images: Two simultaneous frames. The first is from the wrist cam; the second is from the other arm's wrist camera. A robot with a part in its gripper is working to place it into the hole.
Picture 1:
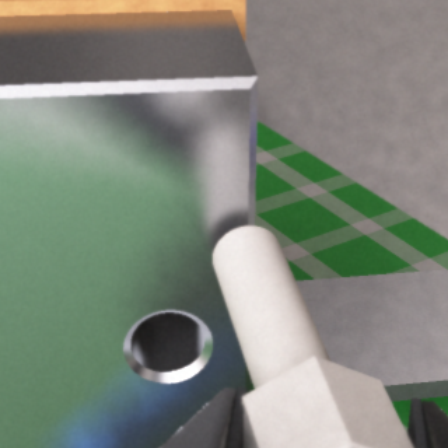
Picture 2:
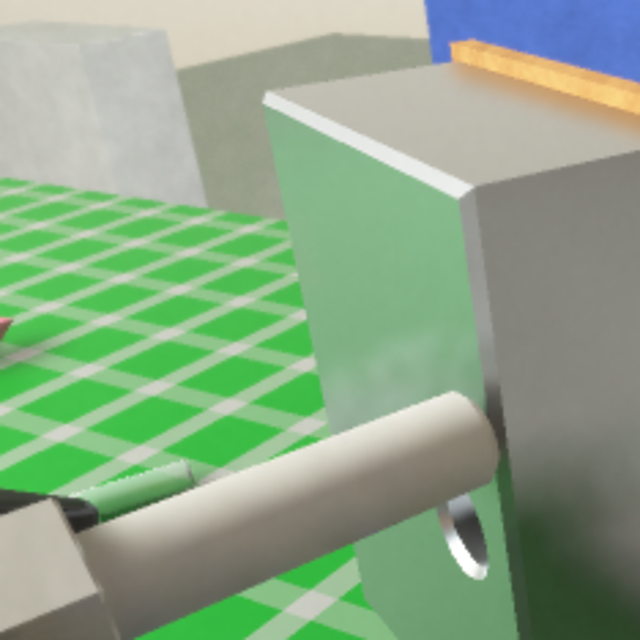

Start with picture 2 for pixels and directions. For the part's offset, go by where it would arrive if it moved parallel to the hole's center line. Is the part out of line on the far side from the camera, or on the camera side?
On the camera side, 25.4 mm.
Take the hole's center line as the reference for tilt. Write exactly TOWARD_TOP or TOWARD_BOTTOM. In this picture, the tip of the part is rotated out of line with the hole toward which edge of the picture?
TOWARD_TOP
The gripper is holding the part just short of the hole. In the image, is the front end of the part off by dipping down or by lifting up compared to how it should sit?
up
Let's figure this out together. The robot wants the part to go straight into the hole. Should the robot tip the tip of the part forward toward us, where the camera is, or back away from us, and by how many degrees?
Forward toward us, 2 degrees.
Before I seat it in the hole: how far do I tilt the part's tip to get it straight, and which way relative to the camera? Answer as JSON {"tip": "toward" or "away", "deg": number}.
{"tip": "toward", "deg": 2}
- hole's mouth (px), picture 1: x=168, y=347
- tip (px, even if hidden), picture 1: x=245, y=251
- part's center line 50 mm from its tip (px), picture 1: x=308, y=415
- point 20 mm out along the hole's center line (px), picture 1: x=177, y=407
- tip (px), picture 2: x=478, y=434
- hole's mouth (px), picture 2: x=459, y=524
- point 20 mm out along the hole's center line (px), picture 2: x=336, y=571
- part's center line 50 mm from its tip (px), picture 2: x=95, y=590
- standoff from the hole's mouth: 0.0015 m
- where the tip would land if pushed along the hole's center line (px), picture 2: x=487, y=431
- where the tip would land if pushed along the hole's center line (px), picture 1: x=244, y=247
